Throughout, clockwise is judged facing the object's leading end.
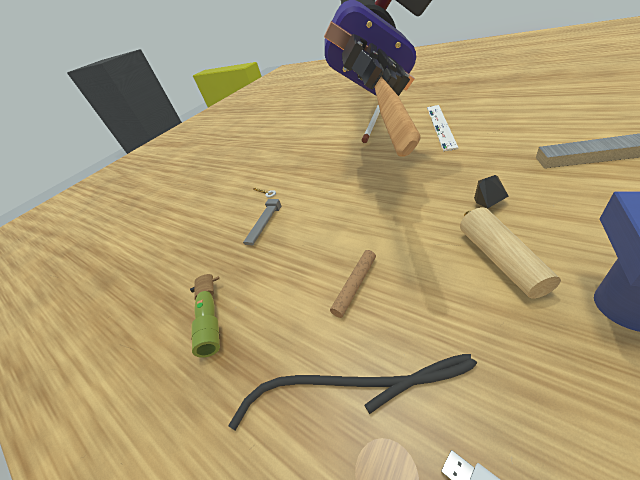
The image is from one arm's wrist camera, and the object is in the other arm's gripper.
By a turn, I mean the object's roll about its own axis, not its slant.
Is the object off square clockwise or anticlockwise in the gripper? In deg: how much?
0°

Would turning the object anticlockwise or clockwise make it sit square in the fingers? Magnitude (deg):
0°
